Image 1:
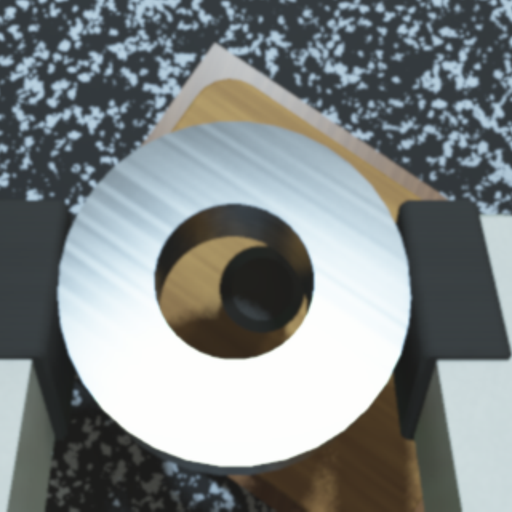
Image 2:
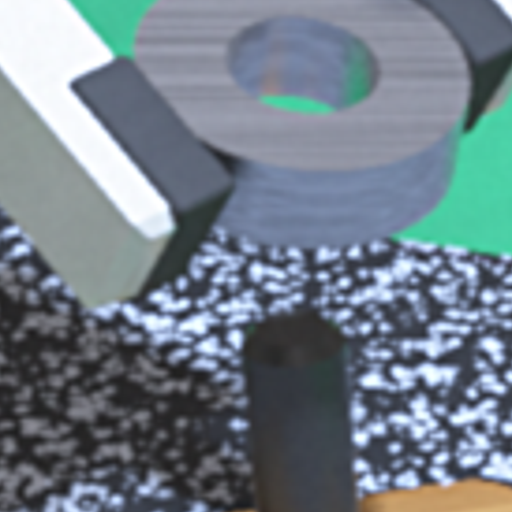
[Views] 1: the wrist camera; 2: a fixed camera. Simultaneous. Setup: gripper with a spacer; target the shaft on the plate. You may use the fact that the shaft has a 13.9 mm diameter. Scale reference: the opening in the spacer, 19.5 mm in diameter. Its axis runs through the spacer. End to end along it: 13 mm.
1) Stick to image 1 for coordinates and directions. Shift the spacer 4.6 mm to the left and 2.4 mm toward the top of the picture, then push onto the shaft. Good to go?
Not yet. That move goes the wrong way. Swing the spacer's rear end 15° toward the bottom of the picture, pivoting on its leading end. Move the spacer 4.6 mm to the right and 2.4 mm toward the top of the picture. Then push it straight on.
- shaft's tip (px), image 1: (262, 288)
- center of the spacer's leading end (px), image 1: (233, 307)
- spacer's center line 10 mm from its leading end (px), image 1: (234, 286)
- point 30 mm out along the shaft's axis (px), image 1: (269, 288)
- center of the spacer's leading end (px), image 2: (291, 143)
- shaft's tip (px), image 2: (292, 327)
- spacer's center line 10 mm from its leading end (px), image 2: (300, 83)
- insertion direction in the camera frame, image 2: [-0.01, 0.85, 0.53]
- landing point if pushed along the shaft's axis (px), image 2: (305, 307)
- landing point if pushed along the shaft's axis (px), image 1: (233, 304)
